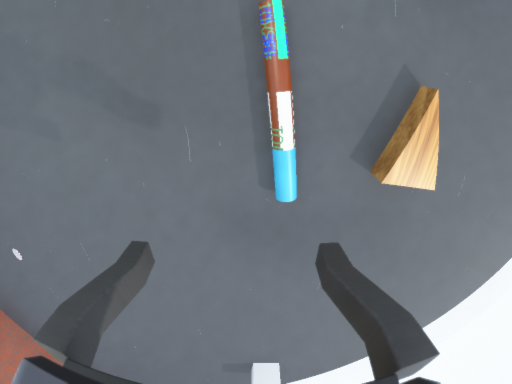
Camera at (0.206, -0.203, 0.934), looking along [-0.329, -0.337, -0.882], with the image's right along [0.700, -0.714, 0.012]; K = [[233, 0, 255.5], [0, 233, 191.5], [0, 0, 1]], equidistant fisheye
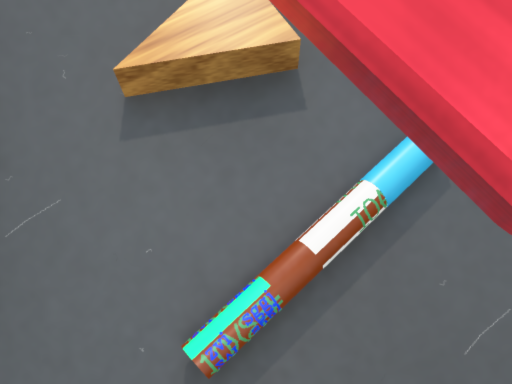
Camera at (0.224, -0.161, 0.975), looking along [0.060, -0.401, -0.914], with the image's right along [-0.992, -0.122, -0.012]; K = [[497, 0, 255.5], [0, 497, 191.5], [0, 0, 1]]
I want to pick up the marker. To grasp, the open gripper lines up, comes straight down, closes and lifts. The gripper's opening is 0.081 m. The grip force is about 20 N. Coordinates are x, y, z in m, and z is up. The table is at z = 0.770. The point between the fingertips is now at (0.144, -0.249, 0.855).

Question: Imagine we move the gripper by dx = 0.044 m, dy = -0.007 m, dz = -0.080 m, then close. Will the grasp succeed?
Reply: Yes

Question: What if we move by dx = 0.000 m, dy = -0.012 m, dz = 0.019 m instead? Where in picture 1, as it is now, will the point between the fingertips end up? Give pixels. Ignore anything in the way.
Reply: (249, 298)

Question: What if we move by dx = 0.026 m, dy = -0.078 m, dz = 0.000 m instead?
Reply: (359, 292)

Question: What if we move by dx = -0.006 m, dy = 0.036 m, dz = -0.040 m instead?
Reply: (184, 179)

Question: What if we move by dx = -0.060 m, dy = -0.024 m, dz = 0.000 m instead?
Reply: (200, 319)

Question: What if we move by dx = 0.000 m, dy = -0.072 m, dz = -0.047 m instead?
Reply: (307, 259)

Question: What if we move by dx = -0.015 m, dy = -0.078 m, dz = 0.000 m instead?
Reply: (306, 322)

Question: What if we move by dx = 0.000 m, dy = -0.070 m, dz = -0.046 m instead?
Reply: (305, 258)

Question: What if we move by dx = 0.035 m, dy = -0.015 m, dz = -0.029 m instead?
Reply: (299, 197)
